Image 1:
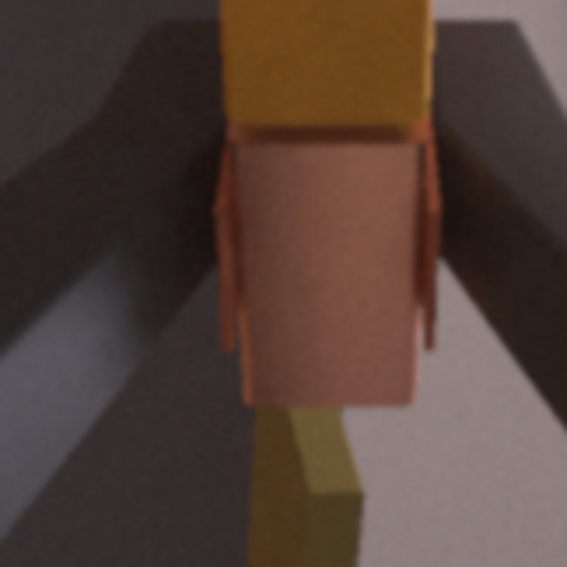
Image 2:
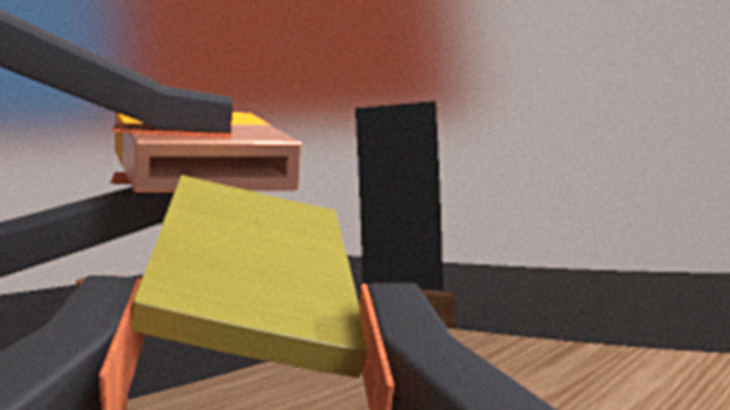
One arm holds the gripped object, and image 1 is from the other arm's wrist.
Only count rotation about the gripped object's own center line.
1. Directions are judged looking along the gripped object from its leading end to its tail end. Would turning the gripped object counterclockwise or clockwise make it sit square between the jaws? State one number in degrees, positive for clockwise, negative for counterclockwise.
+12

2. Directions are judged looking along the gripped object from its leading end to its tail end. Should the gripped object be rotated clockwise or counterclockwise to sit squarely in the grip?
Clockwise
